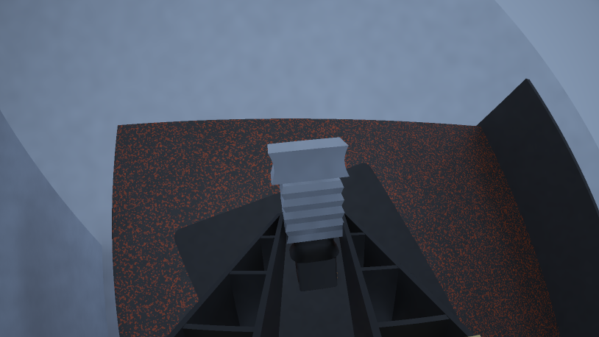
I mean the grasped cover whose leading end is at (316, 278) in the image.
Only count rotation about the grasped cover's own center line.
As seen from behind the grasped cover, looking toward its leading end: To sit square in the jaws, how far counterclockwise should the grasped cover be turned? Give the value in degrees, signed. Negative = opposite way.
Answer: -7.5
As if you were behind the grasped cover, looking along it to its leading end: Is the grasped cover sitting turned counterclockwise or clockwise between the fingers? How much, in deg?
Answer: counterclockwise, 7.5°
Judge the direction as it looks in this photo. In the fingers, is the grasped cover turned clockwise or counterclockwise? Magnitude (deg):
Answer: counterclockwise, 7.5°
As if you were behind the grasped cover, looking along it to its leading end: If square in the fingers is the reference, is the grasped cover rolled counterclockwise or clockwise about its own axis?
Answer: counterclockwise
